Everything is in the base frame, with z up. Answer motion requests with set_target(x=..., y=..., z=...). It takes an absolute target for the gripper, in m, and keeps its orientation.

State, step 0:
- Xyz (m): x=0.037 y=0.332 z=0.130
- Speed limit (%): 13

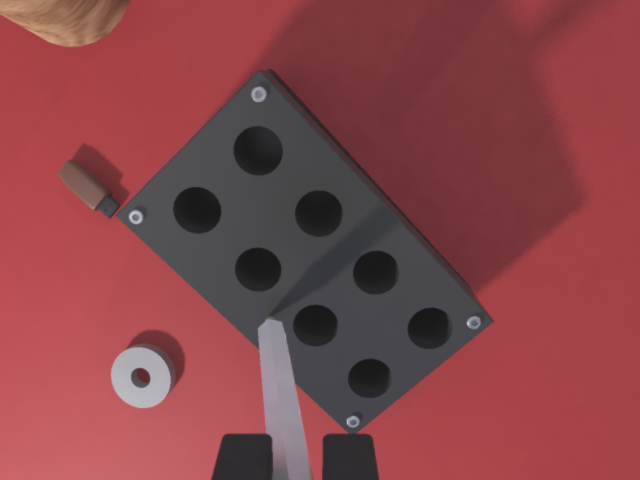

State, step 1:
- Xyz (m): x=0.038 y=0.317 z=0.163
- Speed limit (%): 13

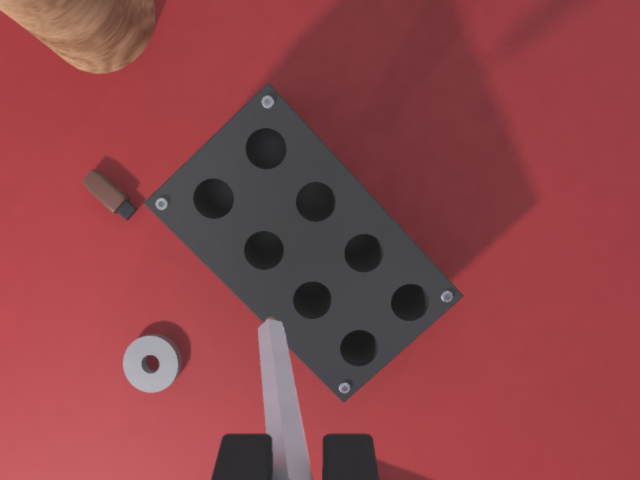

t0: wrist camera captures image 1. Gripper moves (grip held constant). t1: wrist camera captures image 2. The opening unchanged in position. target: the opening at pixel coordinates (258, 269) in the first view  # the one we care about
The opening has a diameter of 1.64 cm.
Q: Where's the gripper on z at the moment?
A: 0.163 m
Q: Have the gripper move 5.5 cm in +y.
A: set_target(x=0.038, y=0.372, z=0.163)
